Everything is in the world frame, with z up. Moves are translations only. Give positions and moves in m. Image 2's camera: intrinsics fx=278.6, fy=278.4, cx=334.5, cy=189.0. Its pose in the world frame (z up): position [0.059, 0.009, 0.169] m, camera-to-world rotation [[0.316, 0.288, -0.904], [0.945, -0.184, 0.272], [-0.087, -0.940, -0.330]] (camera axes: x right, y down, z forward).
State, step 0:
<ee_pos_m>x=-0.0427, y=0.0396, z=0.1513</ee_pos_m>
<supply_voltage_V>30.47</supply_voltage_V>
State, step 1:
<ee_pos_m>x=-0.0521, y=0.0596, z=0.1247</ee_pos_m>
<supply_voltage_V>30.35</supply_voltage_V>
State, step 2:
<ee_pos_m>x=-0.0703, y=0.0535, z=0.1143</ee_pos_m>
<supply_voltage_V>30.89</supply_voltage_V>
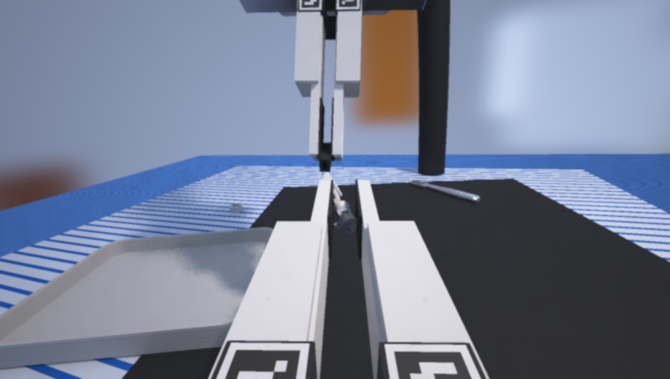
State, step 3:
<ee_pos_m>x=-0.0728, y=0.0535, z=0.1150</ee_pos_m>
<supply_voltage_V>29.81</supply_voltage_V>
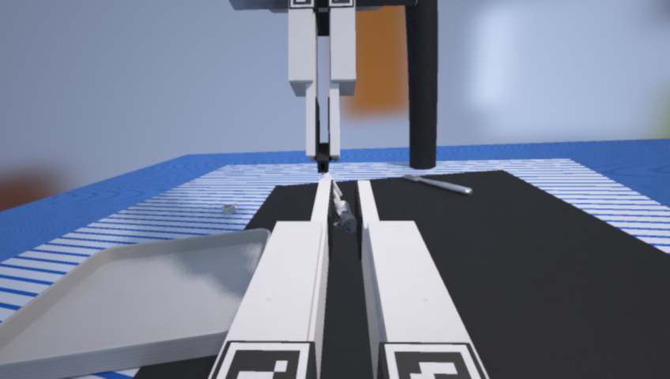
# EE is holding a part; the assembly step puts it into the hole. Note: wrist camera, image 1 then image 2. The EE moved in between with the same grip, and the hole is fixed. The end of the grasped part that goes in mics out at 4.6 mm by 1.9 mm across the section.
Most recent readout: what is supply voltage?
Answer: 29.81 V
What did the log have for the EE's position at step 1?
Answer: x=-0.0521, y=0.0596, z=0.1247
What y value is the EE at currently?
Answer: 0.0535
